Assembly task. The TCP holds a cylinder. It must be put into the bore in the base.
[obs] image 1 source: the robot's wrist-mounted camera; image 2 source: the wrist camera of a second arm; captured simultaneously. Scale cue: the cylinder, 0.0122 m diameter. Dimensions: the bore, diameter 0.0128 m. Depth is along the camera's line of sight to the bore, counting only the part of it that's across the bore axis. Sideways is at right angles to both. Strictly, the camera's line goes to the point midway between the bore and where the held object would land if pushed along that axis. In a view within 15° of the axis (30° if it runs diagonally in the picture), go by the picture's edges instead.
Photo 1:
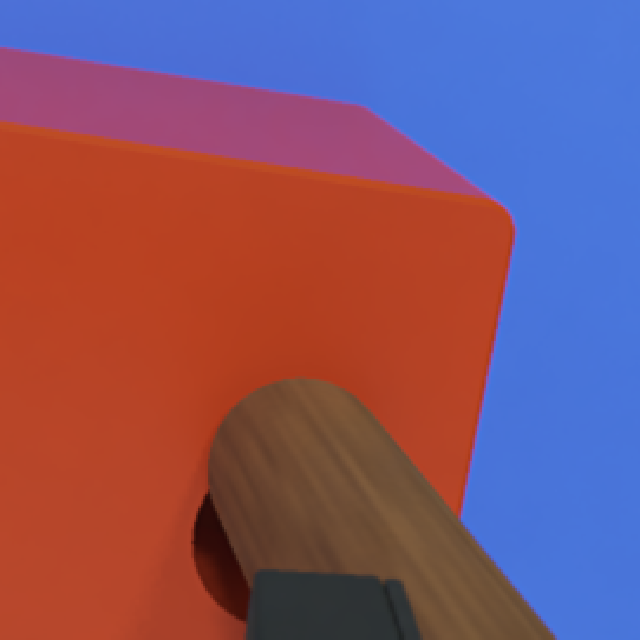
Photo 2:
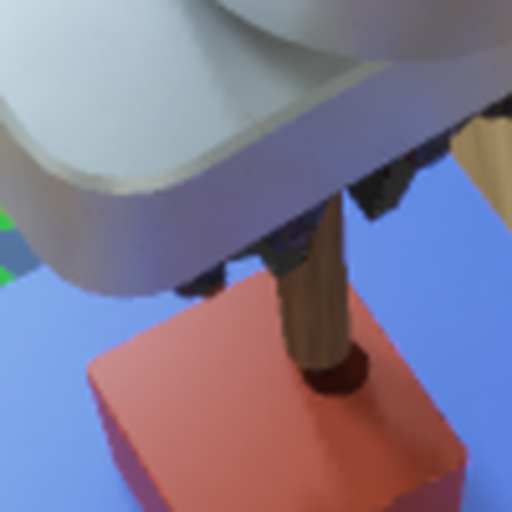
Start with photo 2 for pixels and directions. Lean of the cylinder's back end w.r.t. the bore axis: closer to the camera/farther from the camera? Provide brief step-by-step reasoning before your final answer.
If it were straight, the cylinder would be seen about 29° from end-on
It's seen about 32° from end-on
Its back end leans 32 - 29 = 3° farther from the camera, so its tip points closer to the camera
Answer: farther

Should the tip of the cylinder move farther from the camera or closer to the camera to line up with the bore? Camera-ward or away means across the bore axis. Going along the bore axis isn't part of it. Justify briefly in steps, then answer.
Photo 2: tip at (317, 341), bore at (334, 366)
Photo 1: tip at (298, 468), bore at (286, 539)
Let g be the gap along the axis, d the offset away from photo 2's camera, and s the offset to the right in photo 2
s ≈ -3.0 mm
In photo 2 it looks 4.7 mm out along the axis: 0.48 g + 0.88 d + 0.01 s = 4.7
In photo 1 it looks -3.8 mm out along the axis: 0.42 g - 0.42 d + 0.8 s = -3.8
Solving: g = 1.3 mm, d = 4.7 mm
Answer: closer

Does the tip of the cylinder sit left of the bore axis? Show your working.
Tip at (317, 341), bore at (334, 366)
Gap along the axis ≈ 1.4 mm
Pushed straight in, it lands at (317, 345)
Its miss has a component of 16.7 px left
Scale that way ≈ 5.54 px/mm
Offset = 16.7 / 5.54 = 3.0 mm
Answer: yes
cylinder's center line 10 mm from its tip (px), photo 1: (331, 521)
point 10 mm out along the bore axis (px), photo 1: (315, 605)
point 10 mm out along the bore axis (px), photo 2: (334, 339)
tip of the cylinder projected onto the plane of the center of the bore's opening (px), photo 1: (294, 460)
